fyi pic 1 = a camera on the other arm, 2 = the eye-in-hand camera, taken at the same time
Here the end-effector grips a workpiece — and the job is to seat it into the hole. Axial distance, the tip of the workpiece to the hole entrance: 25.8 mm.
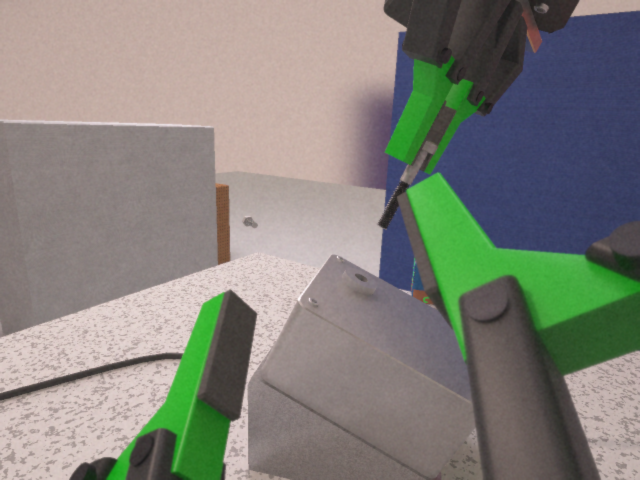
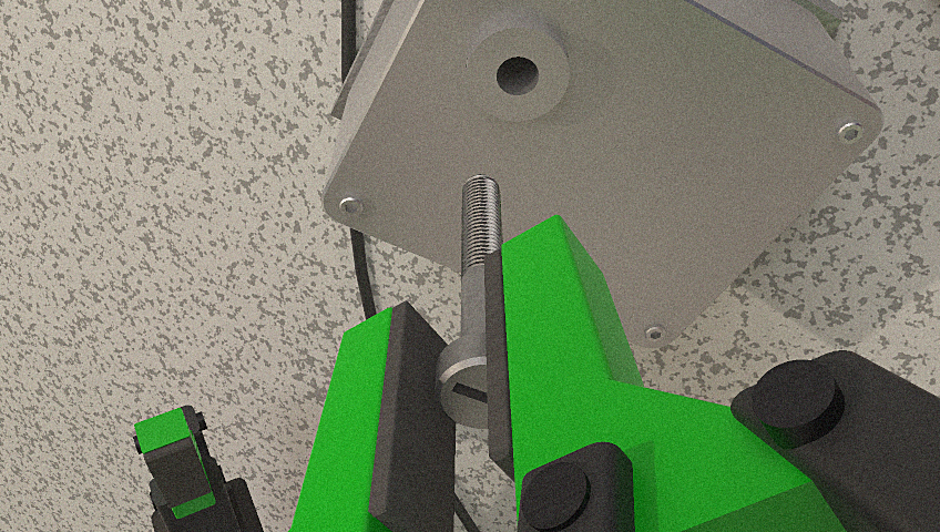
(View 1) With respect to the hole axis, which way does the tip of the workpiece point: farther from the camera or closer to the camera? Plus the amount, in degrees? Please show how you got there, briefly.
If it were straight, the workpiece would be seen about 76° from end-on
It's seen about 81° from end-on
Its back end leans 81 - 76 = 5° farther from the camera, so its tip points closer to the camera
Final answer: Closer, 5 deg
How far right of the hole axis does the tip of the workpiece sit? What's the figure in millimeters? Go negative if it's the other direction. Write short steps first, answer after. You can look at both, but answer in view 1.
Tip at [381, 226], hole at [361, 277]
Gap along the axis ≈ 25.8 mm
Pushed straight in, it lands at [352, 277]
Its miss has a component of 7.4 px left
Scale that way ≈ 2.32 px/mm
Offset = 7.4 / 2.32 = 3.2 mm
Final answer: -3.2
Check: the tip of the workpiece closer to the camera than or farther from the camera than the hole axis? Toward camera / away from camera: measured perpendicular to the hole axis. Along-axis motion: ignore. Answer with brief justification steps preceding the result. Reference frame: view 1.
View 1: tip at [381, 226], hole at [361, 277]
View 2: tip at [481, 189], hole at [517, 76]
Let g be the gap along the axis, d the offset away from view 1's camera, and s the offset to the right in view 1
s ≈ -3.2 mm
In view 1 it looks 22.2 mm out along the axis: 0.93 g + 0.36 d = 22.2
In view 2 it looks 14.2 mm out along the axis: 0.47 g - 0.73 d + 0.5 s = 14.2
Solving: g = 25.8 mm, d = -5.0 mm
Final answer: Closer
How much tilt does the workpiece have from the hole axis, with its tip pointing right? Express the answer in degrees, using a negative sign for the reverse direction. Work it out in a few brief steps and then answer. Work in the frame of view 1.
Tip at [381, 226]
30 mm back along its center line: [417, 159]
If it were straight, that would be at [419, 160]
The difference has a component of 2.0 px left
At about 2.59 px/mm, that's 2.0 / 2.59 = 0.8 mm
Its back end leans asin(0.8 / 30) = 2° that way, so its tip points right
Final answer: 2
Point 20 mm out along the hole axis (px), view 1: [383, 239]
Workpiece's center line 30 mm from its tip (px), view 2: [484, 340]
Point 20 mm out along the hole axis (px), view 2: [521, 147]
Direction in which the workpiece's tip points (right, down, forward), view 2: [0.00, -0.59, 0.81]
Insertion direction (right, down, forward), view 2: [0.02, -0.65, 0.76]
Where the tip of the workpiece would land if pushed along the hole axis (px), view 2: [482, 92]
